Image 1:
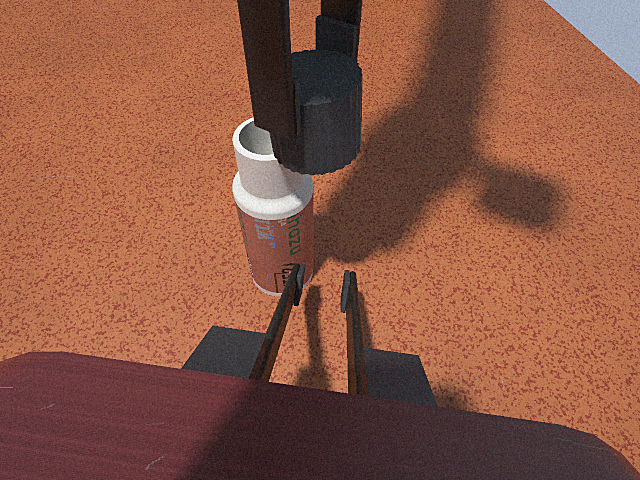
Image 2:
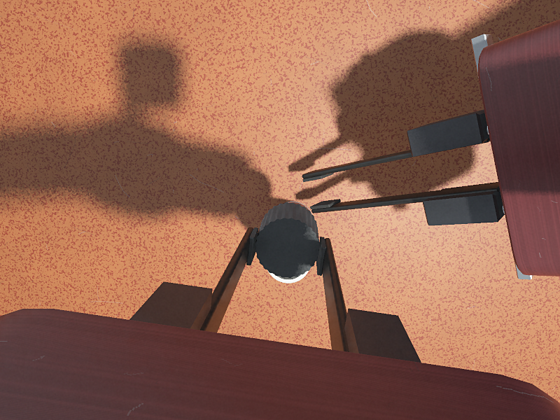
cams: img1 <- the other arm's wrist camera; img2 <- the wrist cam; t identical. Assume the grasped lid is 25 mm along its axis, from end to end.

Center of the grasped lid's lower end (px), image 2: (289, 229)
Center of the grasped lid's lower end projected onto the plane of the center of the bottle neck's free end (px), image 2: (289, 228)

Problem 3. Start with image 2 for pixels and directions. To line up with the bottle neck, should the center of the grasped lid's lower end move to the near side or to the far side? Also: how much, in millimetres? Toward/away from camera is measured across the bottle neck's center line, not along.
Far side, 19.4 mm
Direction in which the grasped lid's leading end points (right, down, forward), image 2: [0.04, -0.29, 0.96]
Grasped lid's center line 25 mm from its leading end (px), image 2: (287, 248)
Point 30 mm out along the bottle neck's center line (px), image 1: (258, 55)
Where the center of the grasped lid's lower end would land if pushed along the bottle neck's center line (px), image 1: (316, 151)
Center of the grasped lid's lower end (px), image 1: (316, 144)
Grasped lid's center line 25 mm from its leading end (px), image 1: (310, 76)

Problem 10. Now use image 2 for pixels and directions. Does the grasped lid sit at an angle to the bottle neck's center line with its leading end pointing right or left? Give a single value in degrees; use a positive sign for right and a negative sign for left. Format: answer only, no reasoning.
-1
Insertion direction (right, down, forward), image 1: [-0.01, 0.60, 0.80]
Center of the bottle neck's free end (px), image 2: (287, 262)
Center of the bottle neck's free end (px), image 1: (267, 135)

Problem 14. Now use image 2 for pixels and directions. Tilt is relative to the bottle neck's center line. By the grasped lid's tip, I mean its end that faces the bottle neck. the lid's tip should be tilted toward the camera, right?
no
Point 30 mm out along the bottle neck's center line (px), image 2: (285, 285)

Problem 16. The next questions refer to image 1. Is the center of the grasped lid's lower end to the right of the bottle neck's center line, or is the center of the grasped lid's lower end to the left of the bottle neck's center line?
Right
